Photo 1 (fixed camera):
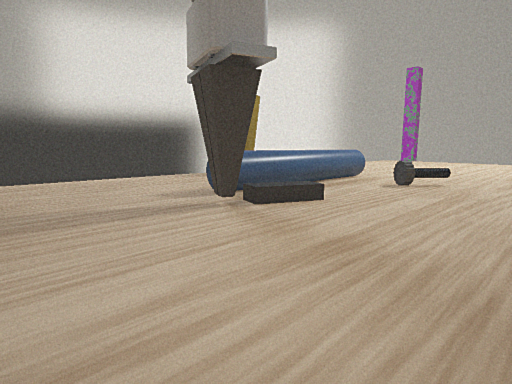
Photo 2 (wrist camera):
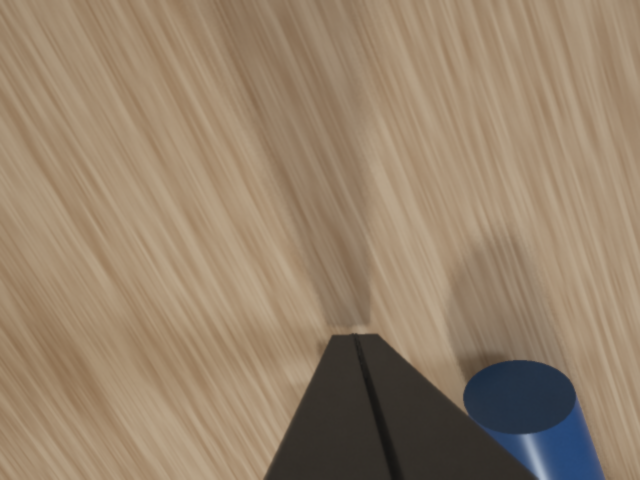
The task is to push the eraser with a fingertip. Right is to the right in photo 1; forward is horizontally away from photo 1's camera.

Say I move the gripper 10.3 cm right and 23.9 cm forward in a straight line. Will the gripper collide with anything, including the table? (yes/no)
yes
